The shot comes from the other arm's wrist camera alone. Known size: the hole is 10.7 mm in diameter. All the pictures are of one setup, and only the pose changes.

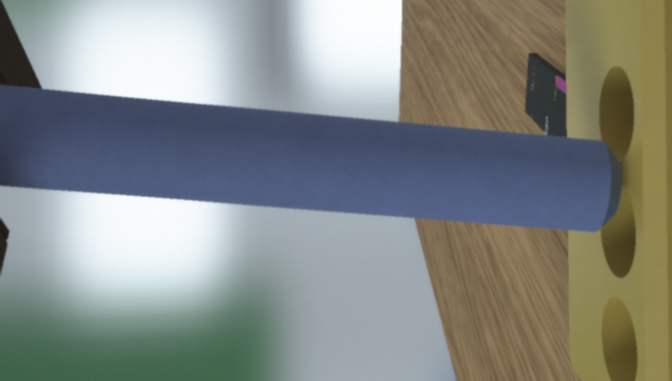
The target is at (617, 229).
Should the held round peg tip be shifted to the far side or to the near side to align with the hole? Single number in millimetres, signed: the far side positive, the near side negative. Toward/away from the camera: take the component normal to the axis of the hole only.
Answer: 0.6

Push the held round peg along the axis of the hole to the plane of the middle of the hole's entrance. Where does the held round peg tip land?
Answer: (617, 187)

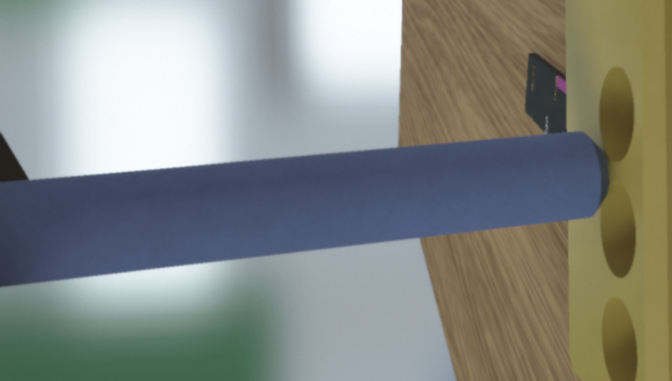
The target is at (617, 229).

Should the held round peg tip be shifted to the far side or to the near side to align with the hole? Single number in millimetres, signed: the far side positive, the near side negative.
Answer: -4.4

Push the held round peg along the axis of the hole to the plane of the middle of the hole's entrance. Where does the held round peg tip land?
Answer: (600, 172)

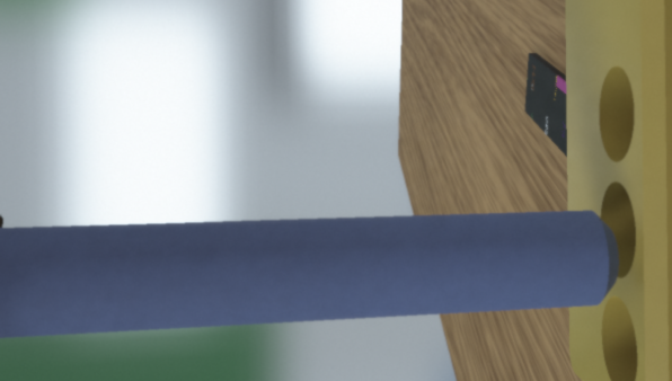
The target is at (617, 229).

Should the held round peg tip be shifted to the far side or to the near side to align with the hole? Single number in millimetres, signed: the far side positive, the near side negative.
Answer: 1.8

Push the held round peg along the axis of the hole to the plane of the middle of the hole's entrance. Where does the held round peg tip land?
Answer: (624, 256)

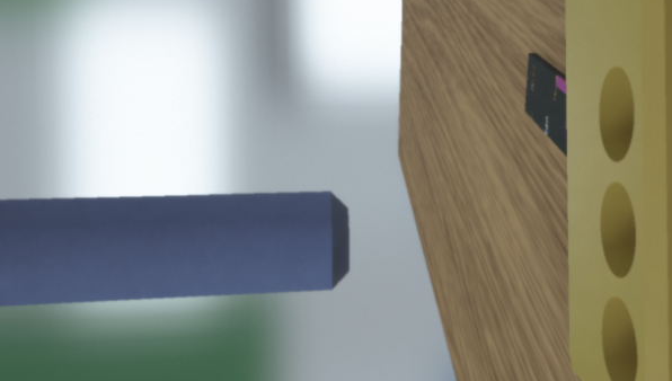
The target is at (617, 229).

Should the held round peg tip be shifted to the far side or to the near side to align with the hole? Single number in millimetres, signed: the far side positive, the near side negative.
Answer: 0.0

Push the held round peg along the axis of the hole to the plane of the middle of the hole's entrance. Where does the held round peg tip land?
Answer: (617, 229)

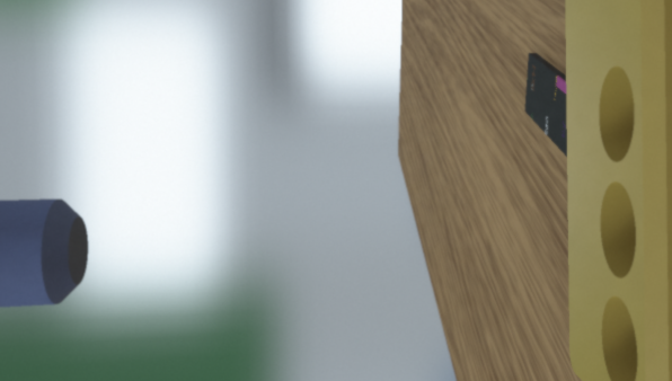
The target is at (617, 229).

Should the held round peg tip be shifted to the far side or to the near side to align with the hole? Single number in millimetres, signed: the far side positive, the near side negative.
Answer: 0.0

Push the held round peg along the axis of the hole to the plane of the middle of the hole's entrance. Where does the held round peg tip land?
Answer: (617, 230)

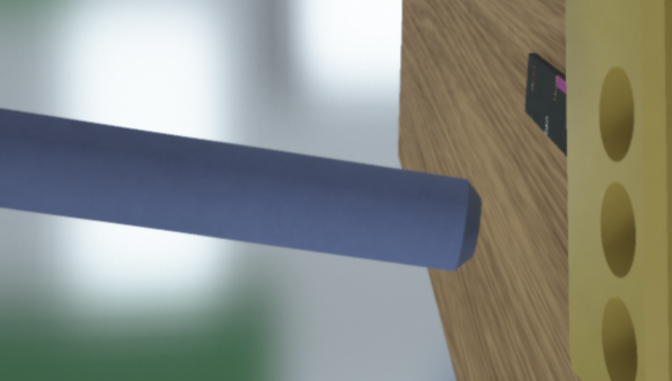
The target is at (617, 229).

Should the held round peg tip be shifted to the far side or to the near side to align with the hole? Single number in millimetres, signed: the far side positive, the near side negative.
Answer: -1.9

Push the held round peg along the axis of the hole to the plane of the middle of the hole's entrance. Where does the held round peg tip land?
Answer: (610, 222)

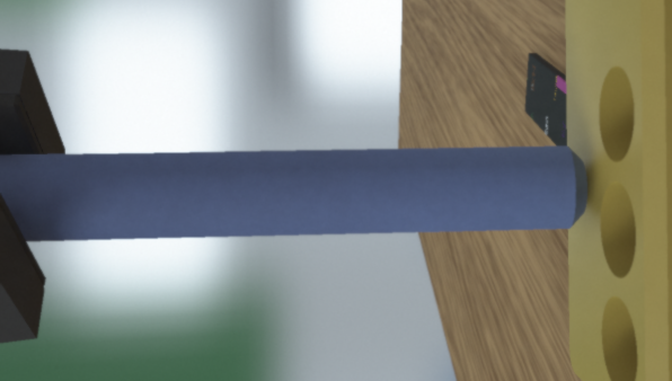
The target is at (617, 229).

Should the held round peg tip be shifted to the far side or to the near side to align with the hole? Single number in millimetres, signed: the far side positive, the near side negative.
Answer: -9.3

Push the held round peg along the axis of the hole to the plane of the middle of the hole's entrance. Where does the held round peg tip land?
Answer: (587, 186)

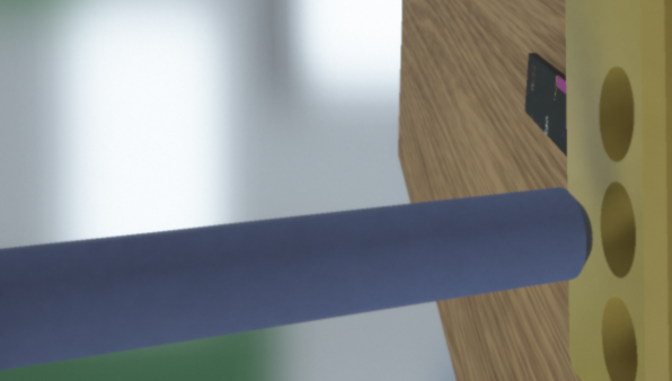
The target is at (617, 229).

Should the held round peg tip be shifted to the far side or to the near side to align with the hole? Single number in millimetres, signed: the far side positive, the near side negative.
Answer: -0.1

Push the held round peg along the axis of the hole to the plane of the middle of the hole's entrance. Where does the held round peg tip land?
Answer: (616, 229)
